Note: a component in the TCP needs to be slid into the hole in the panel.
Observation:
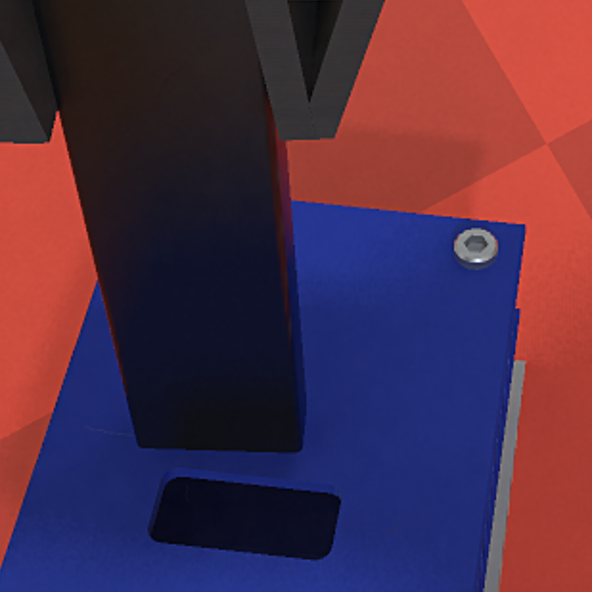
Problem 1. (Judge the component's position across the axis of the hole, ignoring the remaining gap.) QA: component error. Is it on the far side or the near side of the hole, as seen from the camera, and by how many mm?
Far side, 10.6 mm
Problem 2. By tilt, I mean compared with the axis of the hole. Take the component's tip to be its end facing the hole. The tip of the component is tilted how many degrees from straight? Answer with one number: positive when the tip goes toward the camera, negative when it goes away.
+3°
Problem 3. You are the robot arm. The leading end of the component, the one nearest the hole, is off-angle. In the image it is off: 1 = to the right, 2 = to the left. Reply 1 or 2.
2
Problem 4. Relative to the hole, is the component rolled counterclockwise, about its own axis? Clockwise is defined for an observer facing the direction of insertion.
Yes
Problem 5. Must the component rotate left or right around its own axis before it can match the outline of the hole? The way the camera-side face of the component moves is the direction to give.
Left
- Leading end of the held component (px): (223, 422)
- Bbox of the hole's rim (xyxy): [144, 465, 344, 562]
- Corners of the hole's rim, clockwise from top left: (164, 465), (344, 486), (329, 562), (144, 540)
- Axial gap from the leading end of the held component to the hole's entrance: 1.9 mm
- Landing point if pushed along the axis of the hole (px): (225, 432)
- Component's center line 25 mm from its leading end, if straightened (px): (189, 275)
